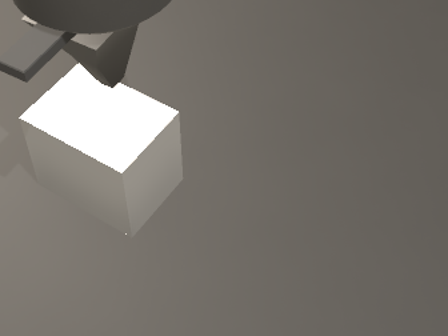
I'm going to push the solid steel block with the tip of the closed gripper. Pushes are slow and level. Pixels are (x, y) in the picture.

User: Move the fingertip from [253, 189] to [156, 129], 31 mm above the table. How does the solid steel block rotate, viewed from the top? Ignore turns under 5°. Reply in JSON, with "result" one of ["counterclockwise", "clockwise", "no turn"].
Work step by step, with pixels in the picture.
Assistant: In the picture, it goes mostly left.
The center of mass is at [105, 149]. Projected to the push's height, it's at [104, 144].
The push's line passes above the center of mass.
Pushing left, above the center of mass, turns it counterclockwise.
Answer: {"result": "counterclockwise"}
